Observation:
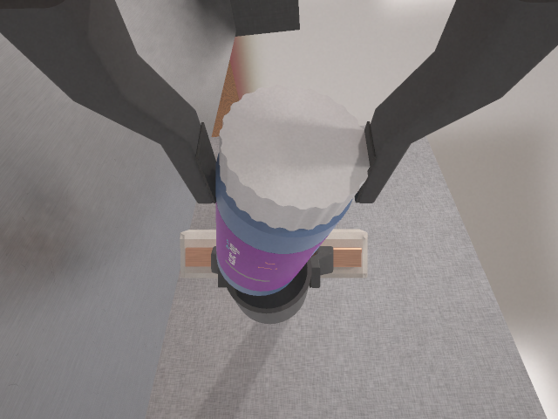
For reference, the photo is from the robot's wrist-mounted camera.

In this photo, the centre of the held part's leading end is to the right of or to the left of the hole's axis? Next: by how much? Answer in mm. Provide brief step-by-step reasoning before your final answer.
Leading end at (258, 254), hole at (267, 267)
Gap along the axis ≈ 14.4 mm
Pushed straight in, it lands at (260, 263)
Its miss has a component of 5.9 px to the left
Scale that way ≈ 1.9 px/mm
Offset = 5.9 / 1.9 = 3.1 mm
So: 3.1 mm left
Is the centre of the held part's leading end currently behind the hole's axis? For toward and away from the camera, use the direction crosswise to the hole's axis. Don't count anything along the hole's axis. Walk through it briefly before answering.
Leading end at (258, 254), hole at (267, 267)
Gap along the axis ≈ 14.4 mm
Pushed straight in, it lands at (260, 263)
Its miss has a component of 5.1 px away from the viewer
Scale that way ≈ 1.83 px/mm
Offset = 5.1 / 1.83 = 2.8 mm
So: Yes
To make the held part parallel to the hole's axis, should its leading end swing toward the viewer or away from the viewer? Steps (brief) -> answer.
Leading end at (258, 254)
50 mm back along its center line: (274, 207)
If it were straight, that would be at (247, 206)
The difference has a component of 5.1 px toward the viewer
At about 2.53 px/mm, that's 5.1 / 2.53 = 2.0 mm
Its back end leans asin(2.0 / 50) = 2° that way, so its leading end points away from the viewer
So: Toward
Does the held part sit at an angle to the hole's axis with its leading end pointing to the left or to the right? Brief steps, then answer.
Leading end at (258, 254)
50 mm back along its center line: (274, 207)
If it were straight, that would be at (247, 206)
The difference has a component of 26.4 px to the right
At about 2.86 px/mm, that's 26.4 / 2.86 = 9.2 mm
Its back end leans asin(9.2 / 50) = 11° that way, so its leading end points to the left
So: Left
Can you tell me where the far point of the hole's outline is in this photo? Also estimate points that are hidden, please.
(260, 231)
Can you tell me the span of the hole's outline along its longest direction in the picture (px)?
80
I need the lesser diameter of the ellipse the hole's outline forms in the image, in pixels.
77
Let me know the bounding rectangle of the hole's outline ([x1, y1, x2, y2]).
[227, 231, 307, 308]
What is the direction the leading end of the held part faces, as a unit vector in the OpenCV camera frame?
[-0.17, 0.45, 0.87]
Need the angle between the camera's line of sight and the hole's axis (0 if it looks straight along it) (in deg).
17
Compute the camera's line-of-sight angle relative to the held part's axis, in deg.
20
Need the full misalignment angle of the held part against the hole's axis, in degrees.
11
